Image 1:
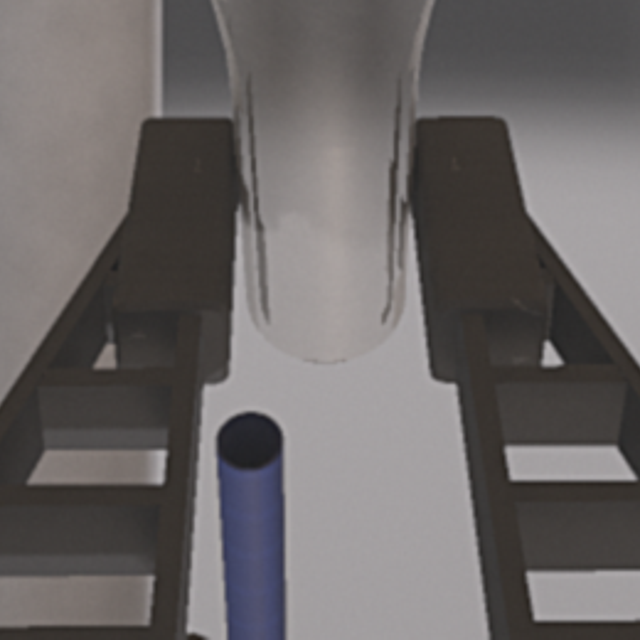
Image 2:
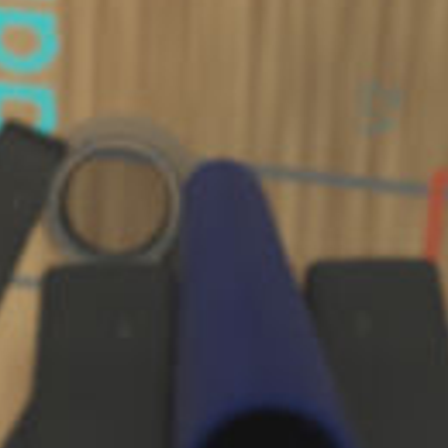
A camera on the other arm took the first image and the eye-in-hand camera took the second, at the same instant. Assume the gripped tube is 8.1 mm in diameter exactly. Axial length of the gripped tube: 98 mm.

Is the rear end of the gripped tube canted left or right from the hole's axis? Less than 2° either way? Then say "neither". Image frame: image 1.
neither
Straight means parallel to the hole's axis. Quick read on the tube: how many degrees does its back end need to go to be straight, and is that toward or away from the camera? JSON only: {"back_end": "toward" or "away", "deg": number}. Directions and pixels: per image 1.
{"back_end": "away", "deg": 6}
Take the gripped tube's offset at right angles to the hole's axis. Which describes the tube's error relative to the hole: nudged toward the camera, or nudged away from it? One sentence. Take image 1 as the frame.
It's nudged away from the camera.
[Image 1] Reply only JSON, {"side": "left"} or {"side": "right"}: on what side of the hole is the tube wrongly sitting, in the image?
{"side": "left"}
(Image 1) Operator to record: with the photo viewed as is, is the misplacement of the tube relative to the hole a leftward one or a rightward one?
Leftward
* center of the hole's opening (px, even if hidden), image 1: (326, 293)
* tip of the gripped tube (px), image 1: (249, 440)
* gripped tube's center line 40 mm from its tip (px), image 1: (256, 625)
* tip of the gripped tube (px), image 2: (223, 201)
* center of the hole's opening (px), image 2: (115, 204)
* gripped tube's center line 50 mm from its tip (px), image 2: (238, 293)
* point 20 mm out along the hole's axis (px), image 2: (114, 207)
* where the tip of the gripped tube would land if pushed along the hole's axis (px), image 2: (207, 196)
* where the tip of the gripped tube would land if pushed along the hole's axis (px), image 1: (234, 253)
